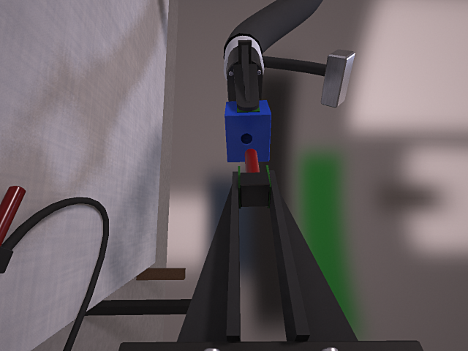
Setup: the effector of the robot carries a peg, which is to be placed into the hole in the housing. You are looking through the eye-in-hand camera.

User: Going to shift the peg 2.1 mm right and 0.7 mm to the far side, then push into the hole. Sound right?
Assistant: Not yet. That move goes the wrong way. Move the peg 2.1 mm left and 0.7 mm to the far side. Then slide it straight in.

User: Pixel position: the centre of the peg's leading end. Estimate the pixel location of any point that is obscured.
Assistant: [250, 153]

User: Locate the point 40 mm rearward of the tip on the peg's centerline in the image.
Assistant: [254, 186]

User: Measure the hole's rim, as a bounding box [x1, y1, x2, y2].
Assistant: [241, 133, 252, 144]

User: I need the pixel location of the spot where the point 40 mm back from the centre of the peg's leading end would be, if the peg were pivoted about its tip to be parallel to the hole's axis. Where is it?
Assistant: [254, 186]

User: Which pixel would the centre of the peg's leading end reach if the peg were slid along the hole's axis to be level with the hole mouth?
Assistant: [249, 138]

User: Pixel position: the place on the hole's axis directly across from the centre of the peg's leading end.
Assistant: [247, 154]
